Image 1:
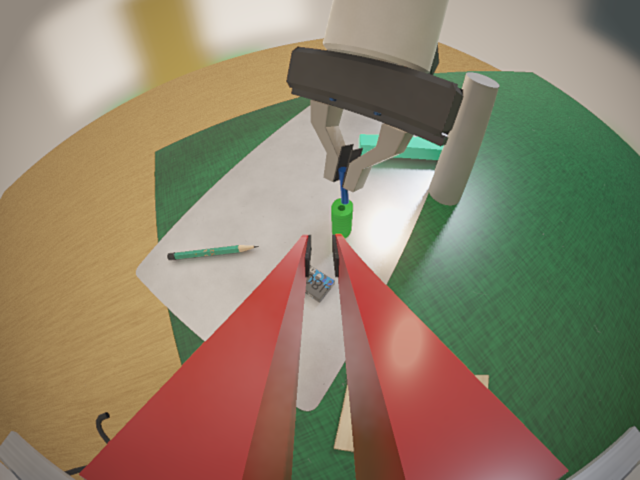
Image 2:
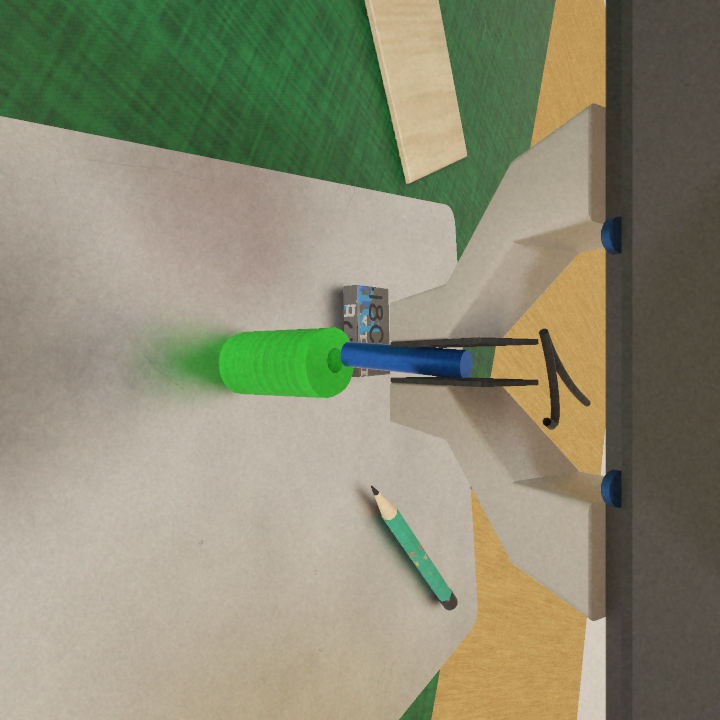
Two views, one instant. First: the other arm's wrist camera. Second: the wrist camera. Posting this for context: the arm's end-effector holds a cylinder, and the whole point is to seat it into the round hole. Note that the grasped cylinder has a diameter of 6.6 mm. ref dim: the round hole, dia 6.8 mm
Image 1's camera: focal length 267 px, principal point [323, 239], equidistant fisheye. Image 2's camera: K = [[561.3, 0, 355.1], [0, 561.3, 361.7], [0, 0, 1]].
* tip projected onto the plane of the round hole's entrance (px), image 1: [345, 207]
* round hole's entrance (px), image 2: [335, 360]
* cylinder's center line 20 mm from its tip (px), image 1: [343, 183]
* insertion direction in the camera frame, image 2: [-0.81, 0.00, 0.59]
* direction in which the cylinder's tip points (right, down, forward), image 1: [0.11, 0.61, 0.79]
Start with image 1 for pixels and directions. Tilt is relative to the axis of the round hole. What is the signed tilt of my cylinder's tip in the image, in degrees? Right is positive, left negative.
4°
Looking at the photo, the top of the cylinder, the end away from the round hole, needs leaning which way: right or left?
right
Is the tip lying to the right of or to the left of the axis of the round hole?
right
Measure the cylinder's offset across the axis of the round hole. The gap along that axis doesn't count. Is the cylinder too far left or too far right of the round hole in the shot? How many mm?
Right, 2.8 mm
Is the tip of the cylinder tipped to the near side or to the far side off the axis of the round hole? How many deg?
3° to the near side
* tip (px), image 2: [348, 354]
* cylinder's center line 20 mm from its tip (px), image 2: [415, 360]
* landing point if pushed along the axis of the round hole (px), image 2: [329, 354]
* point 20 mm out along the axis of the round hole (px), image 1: [341, 190]
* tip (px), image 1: [345, 201]
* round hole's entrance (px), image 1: [341, 207]
